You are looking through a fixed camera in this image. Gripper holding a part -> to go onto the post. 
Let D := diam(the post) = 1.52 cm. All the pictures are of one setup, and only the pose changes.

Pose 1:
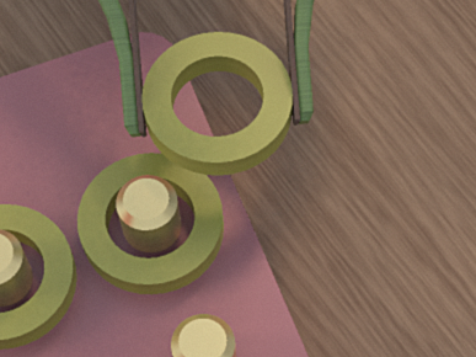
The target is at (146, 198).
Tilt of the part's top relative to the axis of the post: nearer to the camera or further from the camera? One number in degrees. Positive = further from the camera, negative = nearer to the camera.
0
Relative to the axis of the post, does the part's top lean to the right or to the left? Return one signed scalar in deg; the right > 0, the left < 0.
0
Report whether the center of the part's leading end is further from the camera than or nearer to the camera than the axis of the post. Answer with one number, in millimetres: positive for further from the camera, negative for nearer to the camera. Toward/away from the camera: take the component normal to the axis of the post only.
+20
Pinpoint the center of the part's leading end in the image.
(218, 110)
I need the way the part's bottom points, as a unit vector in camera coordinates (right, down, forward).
[0.01, 0.37, 0.93]

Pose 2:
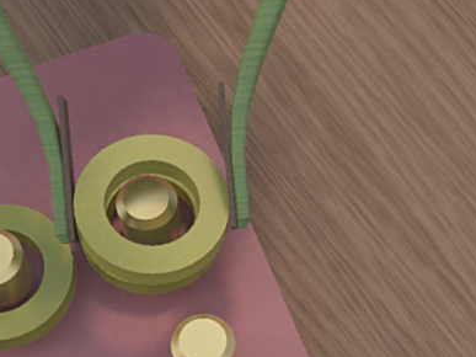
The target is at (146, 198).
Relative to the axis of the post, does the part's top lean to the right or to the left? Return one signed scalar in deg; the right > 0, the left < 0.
+5
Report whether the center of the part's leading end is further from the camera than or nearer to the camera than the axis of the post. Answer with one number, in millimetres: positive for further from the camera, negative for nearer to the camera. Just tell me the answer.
-6
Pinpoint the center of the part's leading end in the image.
(152, 215)
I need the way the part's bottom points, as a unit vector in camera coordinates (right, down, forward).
[-0.08, 0.38, 0.92]
